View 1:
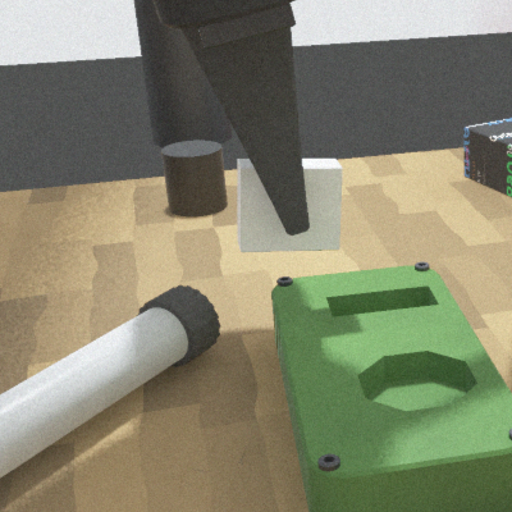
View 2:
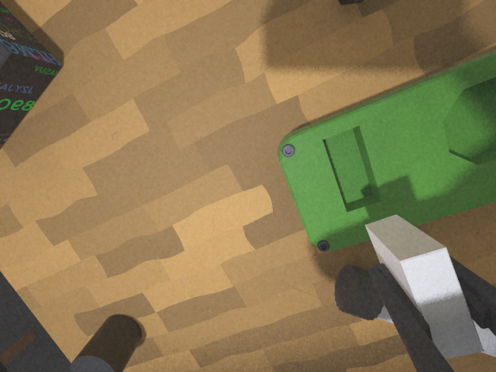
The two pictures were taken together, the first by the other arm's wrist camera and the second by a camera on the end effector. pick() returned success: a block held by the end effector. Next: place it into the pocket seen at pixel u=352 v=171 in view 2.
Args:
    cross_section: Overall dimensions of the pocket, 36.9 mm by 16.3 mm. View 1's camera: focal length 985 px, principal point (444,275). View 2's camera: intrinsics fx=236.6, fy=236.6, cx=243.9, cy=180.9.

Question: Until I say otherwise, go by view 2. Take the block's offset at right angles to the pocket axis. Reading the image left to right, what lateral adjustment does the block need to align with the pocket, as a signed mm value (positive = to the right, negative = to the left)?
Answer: -10.7 mm

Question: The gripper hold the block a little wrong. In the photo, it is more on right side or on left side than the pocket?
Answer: Right side

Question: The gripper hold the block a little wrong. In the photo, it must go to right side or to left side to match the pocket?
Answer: Left side

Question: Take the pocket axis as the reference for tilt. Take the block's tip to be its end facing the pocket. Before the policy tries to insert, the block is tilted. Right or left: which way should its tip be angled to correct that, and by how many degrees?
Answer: Left, 4 degrees

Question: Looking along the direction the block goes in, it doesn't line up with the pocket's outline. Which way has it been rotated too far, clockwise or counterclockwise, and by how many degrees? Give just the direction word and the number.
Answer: counterclockwise 2

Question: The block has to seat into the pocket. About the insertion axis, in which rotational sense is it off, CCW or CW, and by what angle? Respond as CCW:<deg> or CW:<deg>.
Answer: CCW:2

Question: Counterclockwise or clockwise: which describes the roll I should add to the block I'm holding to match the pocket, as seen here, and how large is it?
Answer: Clockwise, 2°.

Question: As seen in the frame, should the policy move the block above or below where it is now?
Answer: Above

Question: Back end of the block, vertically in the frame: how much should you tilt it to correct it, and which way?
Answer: 4°, down

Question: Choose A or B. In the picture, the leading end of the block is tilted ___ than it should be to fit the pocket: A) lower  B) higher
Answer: A

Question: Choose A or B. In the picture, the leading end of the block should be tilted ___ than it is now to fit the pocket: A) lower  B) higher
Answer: B
